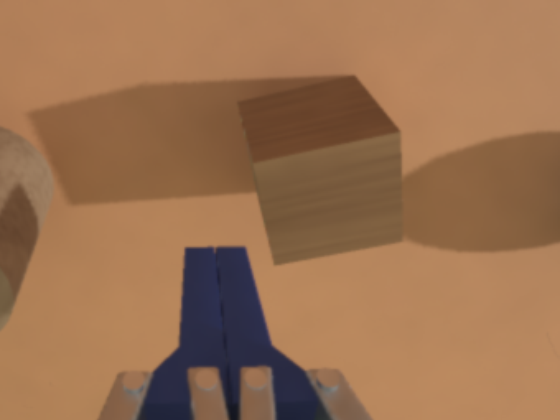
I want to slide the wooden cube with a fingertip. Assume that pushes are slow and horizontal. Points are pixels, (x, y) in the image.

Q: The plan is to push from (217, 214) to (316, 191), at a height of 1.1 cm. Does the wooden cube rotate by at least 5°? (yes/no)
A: yes
